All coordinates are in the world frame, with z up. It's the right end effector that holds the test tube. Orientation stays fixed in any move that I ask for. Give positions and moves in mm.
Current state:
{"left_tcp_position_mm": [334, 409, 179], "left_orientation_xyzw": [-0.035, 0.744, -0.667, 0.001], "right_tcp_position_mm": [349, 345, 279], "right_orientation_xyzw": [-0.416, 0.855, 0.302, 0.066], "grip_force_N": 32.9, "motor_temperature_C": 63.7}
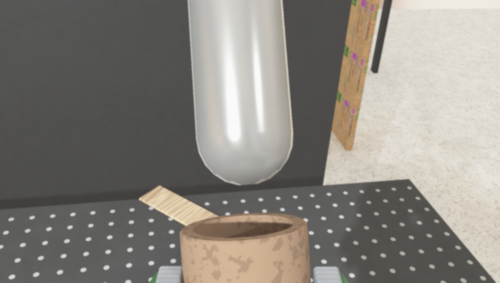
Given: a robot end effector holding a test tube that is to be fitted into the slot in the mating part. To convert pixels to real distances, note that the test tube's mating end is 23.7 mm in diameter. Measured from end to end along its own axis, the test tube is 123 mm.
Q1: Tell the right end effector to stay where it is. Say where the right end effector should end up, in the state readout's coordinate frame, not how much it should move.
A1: [349, 345, 279]
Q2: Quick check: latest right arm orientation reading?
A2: [-0.416, 0.855, 0.302, 0.066]
